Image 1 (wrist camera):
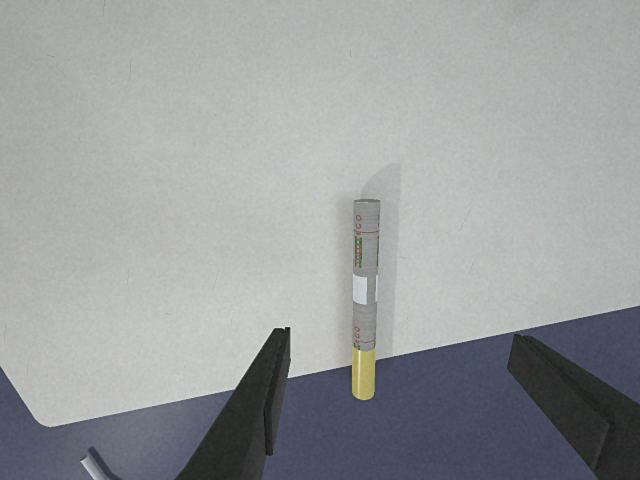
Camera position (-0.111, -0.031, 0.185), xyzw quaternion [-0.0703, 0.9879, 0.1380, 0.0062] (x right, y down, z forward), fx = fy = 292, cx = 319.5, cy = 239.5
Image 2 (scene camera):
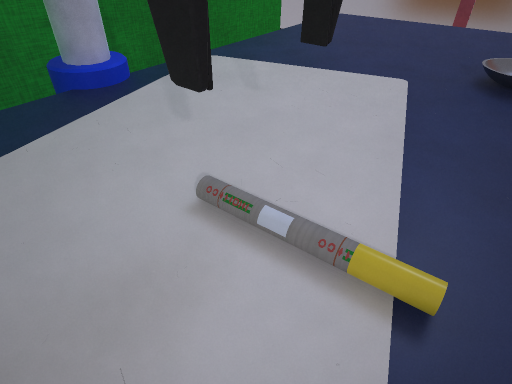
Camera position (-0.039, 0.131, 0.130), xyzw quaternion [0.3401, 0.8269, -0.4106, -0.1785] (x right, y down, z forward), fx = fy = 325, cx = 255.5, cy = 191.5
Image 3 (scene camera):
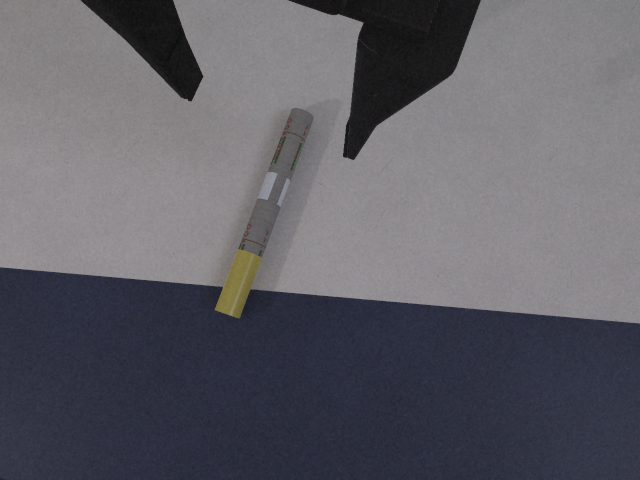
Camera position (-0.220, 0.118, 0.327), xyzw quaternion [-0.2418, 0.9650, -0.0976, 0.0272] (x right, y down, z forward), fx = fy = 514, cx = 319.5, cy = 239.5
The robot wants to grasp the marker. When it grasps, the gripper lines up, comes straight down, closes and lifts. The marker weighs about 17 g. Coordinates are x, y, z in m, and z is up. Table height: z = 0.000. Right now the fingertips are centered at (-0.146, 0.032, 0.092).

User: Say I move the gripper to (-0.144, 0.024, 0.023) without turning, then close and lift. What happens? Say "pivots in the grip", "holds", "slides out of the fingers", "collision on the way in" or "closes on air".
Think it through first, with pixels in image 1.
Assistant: Open fingertips: (303, 261) and (439, 264)
Their height above the table: 0.023 m
Way in: clear.
Between the pads: nothing. They close 0.007 m short of it.
Answer: closes on air

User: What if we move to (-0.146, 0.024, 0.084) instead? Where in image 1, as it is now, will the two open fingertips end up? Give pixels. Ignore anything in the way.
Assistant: (295, 314) and (503, 320)

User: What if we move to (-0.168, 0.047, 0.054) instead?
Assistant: (340, 330) and (499, 335)

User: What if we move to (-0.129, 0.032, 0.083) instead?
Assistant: (252, 324) and (453, 330)

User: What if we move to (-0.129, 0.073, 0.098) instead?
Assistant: (234, 438) and (441, 446)

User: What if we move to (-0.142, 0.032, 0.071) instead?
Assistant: (287, 313) and (471, 318)

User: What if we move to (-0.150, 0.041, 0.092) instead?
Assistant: (300, 366) and (514, 374)

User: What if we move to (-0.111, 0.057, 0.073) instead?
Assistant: (214, 356) and (391, 362)

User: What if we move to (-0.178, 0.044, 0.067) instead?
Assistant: (362, 343) and (538, 348)
